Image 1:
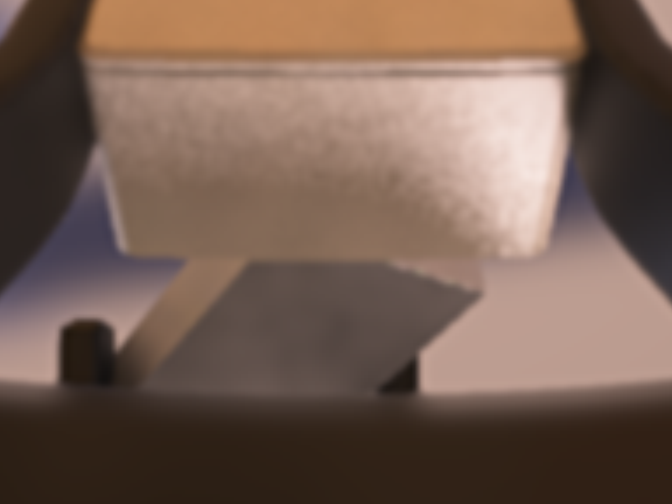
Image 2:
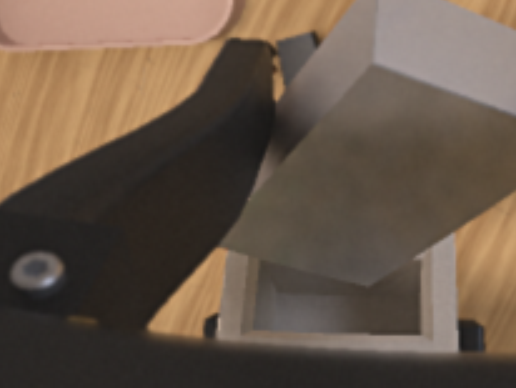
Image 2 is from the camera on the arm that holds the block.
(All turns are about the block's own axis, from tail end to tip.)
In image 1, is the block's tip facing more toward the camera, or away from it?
toward
